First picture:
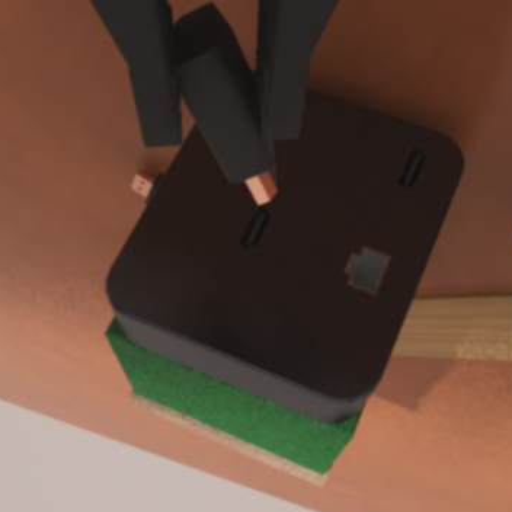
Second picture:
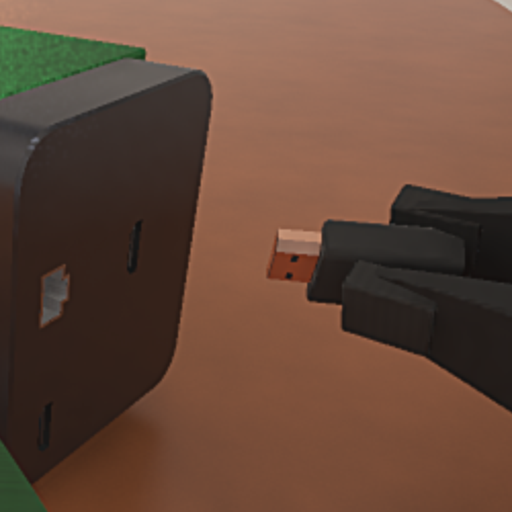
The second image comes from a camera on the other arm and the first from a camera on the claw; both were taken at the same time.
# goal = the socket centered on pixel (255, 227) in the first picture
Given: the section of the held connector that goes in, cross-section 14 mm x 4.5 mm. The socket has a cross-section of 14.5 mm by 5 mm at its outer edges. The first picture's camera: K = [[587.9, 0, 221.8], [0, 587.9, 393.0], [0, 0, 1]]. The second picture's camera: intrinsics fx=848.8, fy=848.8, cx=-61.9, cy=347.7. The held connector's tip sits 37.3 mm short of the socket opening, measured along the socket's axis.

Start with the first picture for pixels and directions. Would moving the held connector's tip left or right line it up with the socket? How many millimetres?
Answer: left, 2.0 mm
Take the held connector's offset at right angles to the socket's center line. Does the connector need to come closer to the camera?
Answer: No.
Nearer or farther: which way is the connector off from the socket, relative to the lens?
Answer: Nearer
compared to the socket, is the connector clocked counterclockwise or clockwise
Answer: counterclockwise
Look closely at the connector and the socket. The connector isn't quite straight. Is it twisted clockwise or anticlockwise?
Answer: anticlockwise
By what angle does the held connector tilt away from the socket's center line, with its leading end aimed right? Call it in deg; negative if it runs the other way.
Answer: 25
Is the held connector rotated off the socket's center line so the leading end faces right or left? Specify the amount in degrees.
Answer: right, 25°
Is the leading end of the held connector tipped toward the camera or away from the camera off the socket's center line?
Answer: toward
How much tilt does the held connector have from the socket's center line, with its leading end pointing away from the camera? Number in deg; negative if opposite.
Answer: -9
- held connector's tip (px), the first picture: (267, 180)
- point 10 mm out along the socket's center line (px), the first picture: (257, 206)
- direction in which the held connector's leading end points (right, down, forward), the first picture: [0.43, 0.45, 0.78]
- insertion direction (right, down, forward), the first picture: [0.02, 0.31, 0.95]
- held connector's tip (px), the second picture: (271, 257)
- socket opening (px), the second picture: (133, 248)
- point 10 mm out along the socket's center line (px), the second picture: (168, 259)
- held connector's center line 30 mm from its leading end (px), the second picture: (422, 271)
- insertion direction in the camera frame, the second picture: [-0.73, -0.35, 0.59]
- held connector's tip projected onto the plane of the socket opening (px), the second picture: (124, 214)
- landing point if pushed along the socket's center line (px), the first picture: (260, 266)
